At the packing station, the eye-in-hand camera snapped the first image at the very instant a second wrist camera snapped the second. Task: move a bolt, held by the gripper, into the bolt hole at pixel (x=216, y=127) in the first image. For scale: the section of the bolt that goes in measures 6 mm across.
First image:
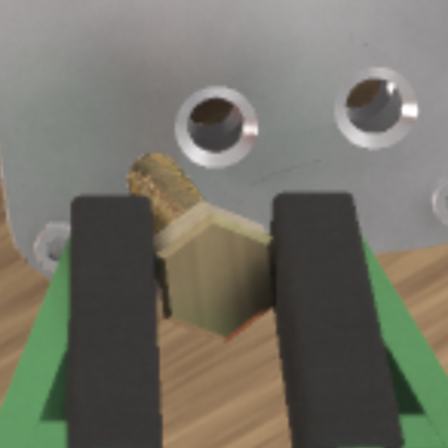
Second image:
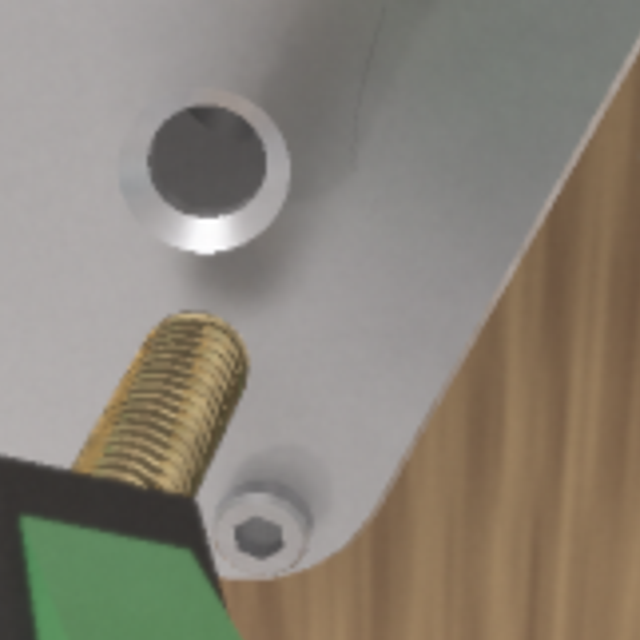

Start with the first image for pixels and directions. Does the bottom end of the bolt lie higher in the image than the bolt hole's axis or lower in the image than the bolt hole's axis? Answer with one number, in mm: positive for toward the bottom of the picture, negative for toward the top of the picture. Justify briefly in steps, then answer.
Tip at [154, 179], bolt hole at [216, 127]
Gap along the axis ≈ 5.2 mm
Pushed straight in, it lands at [153, 167]
Its miss has a component of 40.0 px toward the bottom of the picture
Scale that way ≈ 8.99 px/mm
Offset = 40.0 / 8.99 = 4.4 mm
So: 4.4

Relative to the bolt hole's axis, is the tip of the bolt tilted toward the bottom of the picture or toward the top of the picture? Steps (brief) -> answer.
Tip at [154, 179]
30 mm back along its center line: [197, 246]
If it were straight, that would be at [164, 264]
The difference has a component of 18.1 px toward the top of the picture
At about 11.12 px/mm, that's 18.1 / 11.12 = 1.6 mm
Its rear end leans asin(1.6 / 30) = 3° that way, so its tip points toward the bottom of the picture
So: Down

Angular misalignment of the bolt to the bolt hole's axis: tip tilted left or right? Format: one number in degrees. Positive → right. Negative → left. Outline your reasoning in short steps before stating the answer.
Tip at [154, 179]
30 mm back along its center line: [197, 246]
If it were straight, that would be at [164, 264]
The difference has a component of 32.9 px right
At about 11.59 px/mm, that's 32.9 / 11.59 = 2.8 mm
Its rear end leans asin(2.8 / 30) = 5° that way, so its tip points left
So: -5
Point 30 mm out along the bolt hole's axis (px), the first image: [239, 199]
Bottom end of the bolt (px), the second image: [195, 362]
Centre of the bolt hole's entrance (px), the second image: [202, 171]
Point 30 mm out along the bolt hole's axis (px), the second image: [58, 483]
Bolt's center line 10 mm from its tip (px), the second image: [153, 443]
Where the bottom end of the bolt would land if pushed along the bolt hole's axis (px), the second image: [214, 314]

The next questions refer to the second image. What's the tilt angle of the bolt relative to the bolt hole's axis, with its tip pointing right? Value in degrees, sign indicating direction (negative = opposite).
2
